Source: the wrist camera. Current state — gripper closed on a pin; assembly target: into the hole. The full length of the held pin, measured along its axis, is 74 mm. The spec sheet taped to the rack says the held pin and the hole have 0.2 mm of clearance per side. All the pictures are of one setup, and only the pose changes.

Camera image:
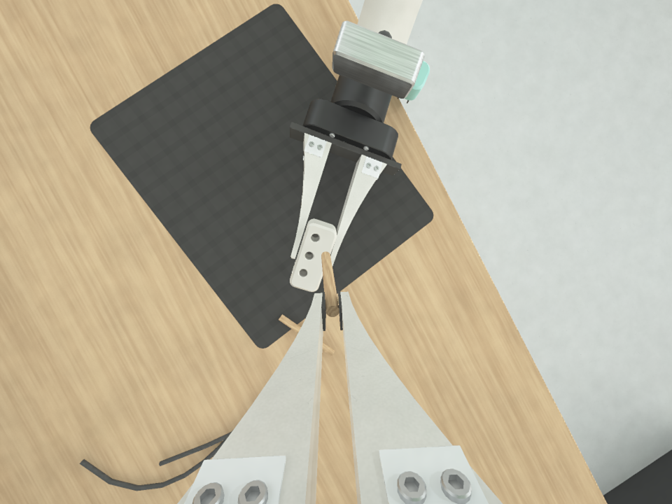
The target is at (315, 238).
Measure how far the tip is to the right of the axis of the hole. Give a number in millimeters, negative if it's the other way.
9.1
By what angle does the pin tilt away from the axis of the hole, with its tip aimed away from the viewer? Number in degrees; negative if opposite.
-4.8
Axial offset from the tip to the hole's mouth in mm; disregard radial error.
Hard to tell from this far: about 24 to 49 mm. A closer look would help.

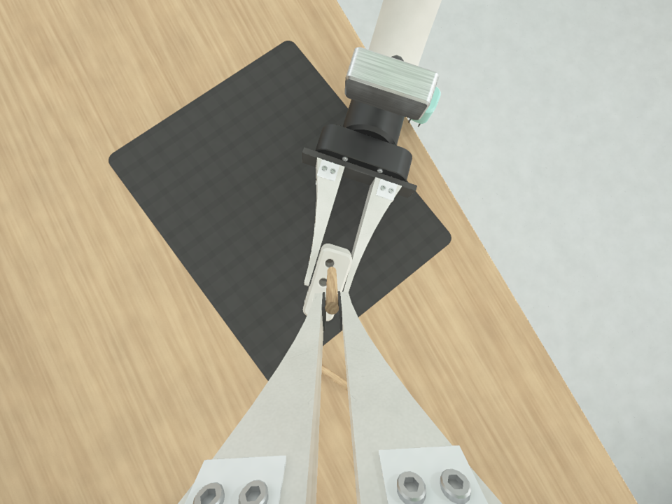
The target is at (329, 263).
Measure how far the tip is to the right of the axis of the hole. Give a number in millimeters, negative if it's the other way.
1.9
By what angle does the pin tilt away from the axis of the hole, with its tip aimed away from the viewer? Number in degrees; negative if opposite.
1.4
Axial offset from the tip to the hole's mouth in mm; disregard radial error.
Hard to tell from this far: about 6 to 30 mm. A closer look would help.

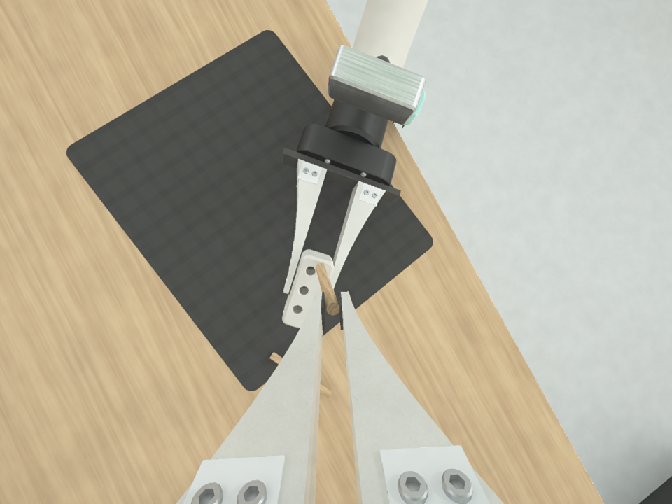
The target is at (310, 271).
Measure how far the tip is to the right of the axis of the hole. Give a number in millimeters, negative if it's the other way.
7.8
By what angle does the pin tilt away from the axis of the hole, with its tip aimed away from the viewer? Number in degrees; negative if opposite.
-0.1
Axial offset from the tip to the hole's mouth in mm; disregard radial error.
Hard to tell from this far: about 0 to 20 mm. A closer look would help.

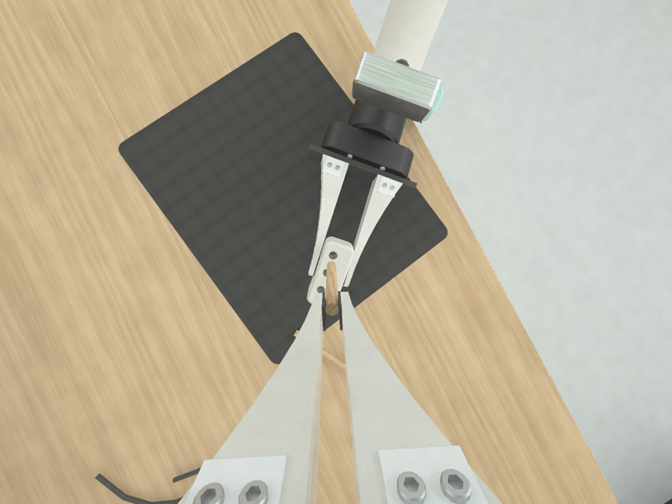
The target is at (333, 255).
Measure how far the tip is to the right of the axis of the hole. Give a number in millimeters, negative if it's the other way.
-1.6
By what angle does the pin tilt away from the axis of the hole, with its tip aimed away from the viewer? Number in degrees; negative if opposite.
0.0
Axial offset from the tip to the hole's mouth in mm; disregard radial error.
Hard to tell from this far: about 23 to 48 mm. A closer look would help.

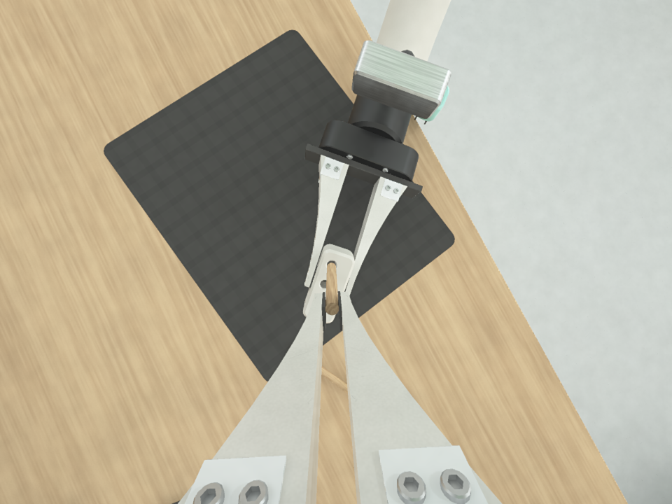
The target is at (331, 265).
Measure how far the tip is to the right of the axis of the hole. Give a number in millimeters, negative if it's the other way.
0.0
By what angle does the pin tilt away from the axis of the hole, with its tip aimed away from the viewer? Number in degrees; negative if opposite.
0.0
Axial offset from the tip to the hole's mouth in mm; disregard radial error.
Hard to tell from this far: about 0 to 23 mm. A closer look would help.

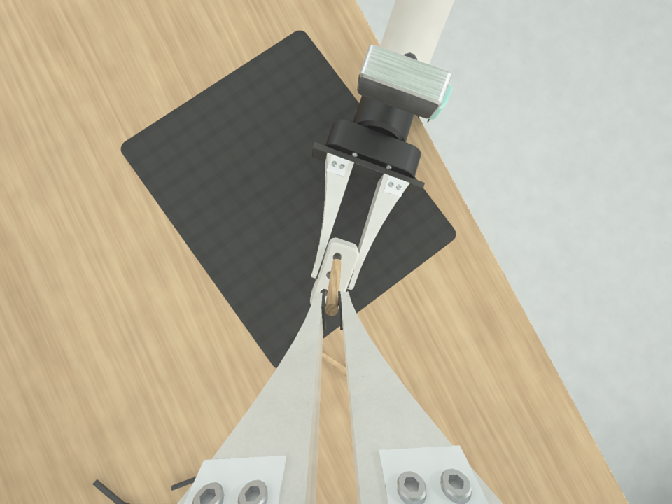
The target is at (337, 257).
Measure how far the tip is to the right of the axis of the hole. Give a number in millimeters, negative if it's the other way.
-0.4
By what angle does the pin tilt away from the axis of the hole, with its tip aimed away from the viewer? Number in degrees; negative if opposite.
-2.2
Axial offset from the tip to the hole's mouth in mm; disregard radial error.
Hard to tell from this far: about 14 to 39 mm. A closer look would help.

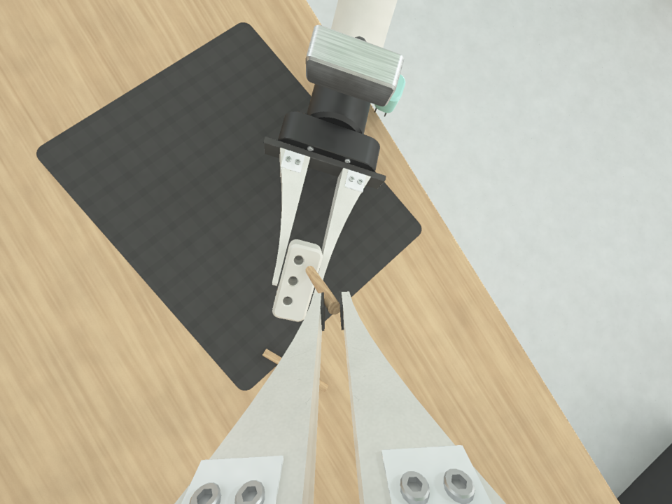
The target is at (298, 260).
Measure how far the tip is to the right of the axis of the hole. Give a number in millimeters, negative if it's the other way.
8.5
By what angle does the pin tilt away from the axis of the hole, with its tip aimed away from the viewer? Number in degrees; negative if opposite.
0.7
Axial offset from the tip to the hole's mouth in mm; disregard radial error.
Hard to tell from this far: about 0 to 19 mm. A closer look would help.

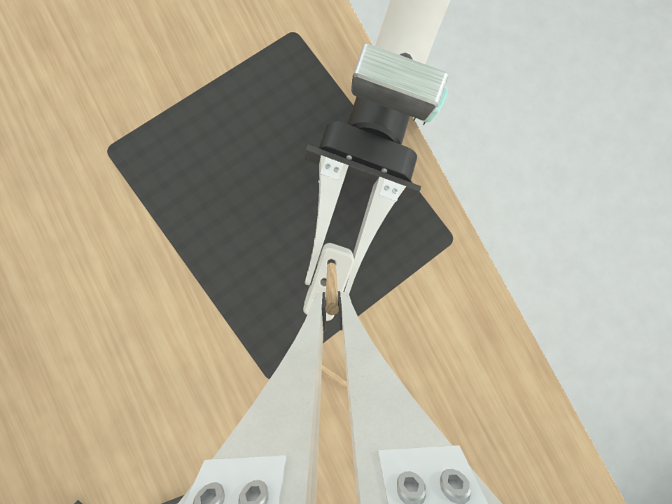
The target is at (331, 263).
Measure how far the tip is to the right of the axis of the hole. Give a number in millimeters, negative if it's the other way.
0.1
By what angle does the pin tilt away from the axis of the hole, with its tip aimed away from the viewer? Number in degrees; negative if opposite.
-0.1
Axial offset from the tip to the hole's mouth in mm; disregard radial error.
Hard to tell from this far: about 4 to 28 mm. A closer look would help.
